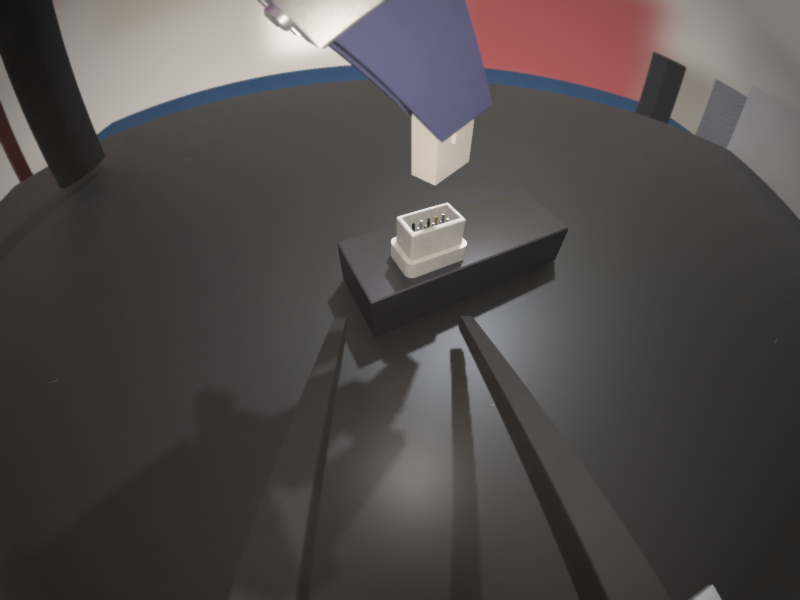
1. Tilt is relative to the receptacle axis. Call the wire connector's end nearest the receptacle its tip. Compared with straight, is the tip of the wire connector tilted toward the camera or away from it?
The tip is tilted 4° away from the camera.
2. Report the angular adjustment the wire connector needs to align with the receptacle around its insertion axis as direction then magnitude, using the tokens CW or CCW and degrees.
CW 22
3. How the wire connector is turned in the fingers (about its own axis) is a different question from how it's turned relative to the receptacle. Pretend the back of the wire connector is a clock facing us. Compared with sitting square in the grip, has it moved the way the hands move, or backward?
It has moved backward, 29°.
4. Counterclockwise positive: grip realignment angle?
-29°
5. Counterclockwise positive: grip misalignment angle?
+29°
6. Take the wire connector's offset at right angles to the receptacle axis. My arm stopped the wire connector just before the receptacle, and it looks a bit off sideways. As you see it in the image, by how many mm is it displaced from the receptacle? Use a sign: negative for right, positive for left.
-2 mm
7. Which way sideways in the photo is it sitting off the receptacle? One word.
right
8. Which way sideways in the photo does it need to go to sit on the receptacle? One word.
left
